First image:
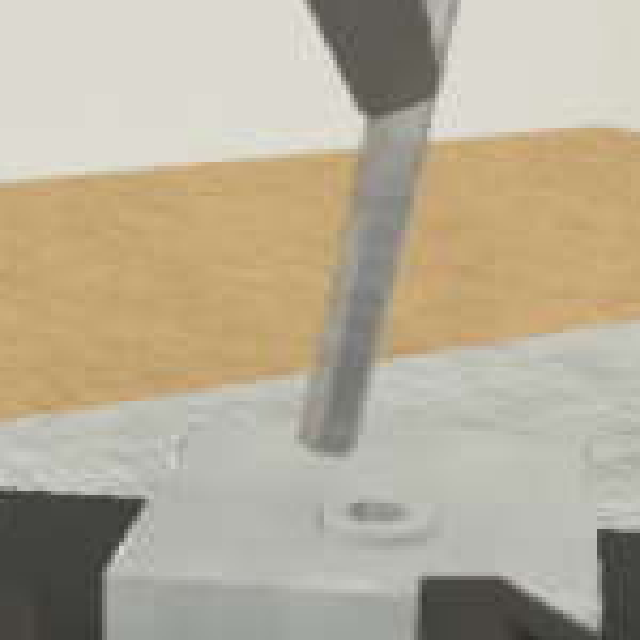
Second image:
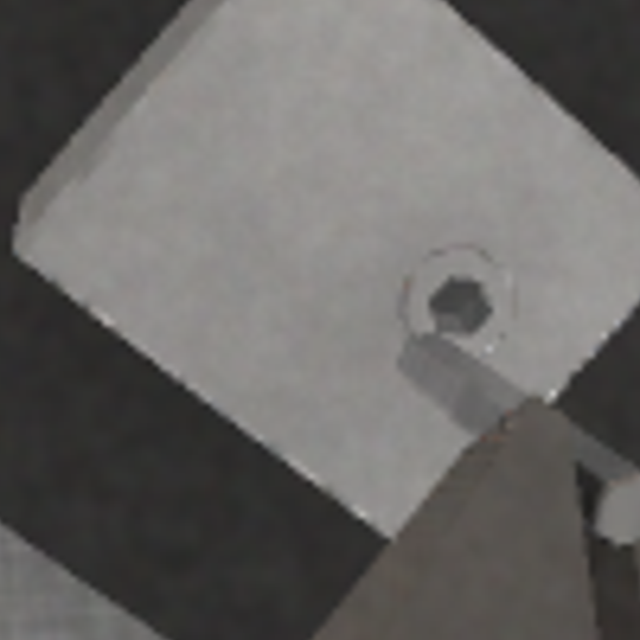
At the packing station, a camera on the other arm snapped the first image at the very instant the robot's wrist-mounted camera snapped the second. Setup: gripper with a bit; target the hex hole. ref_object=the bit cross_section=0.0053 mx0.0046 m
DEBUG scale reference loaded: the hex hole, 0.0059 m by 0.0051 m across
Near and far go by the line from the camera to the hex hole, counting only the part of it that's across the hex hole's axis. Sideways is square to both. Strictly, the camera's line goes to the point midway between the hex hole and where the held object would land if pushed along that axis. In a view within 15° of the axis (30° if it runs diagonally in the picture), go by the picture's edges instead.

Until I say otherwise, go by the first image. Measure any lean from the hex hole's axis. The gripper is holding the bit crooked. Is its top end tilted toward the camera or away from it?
toward
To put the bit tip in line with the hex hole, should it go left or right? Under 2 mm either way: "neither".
Right
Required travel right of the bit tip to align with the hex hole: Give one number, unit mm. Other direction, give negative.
4.7
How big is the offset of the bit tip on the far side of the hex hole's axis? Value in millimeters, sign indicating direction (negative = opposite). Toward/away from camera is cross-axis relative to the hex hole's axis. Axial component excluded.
1.5
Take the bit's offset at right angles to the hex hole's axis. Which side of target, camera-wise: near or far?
Far.
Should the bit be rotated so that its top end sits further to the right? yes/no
no
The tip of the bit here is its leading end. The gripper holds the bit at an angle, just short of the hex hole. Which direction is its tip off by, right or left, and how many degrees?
Left, 9 degrees
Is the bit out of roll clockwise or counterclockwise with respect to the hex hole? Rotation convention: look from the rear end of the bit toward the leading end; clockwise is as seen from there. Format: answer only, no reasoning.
Counterclockwise
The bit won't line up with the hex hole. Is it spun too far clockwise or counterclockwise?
It's spun 19° too far counterclockwise.
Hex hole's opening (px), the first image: (377, 511)
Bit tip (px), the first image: (325, 446)
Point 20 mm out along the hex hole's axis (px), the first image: (391, 275)
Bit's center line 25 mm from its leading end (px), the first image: (392, 151)
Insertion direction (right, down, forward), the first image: [-0.01, 0.92, 0.40]
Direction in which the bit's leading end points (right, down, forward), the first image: [-0.16, 0.88, 0.45]
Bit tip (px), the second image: (424, 359)
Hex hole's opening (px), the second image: (460, 307)
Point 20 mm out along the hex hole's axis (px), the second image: (512, 389)
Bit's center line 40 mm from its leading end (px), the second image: (624, 508)
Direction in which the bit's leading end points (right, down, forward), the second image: [-0.38, -0.18, 0.91]
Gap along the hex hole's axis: 5.1 mm
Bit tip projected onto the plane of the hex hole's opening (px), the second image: (413, 339)
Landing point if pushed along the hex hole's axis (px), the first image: (322, 503)
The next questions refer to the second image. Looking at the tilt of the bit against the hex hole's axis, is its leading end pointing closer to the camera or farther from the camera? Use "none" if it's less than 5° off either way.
none
